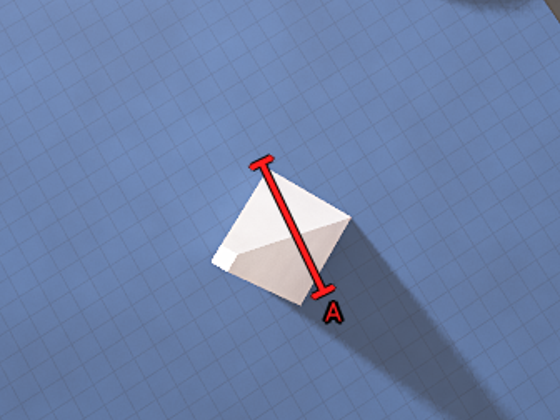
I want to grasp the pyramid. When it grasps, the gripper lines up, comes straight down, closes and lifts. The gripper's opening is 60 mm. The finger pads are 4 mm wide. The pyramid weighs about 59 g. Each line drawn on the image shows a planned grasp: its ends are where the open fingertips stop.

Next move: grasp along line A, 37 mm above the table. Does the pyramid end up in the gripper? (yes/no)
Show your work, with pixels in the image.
Open fingertips: (261, 162) and (323, 292)
Way in: clear.
The fingers overlap it by 16 mm from their tips.
They only catch its edge, so the first finger pushes it aside.
Answer: no
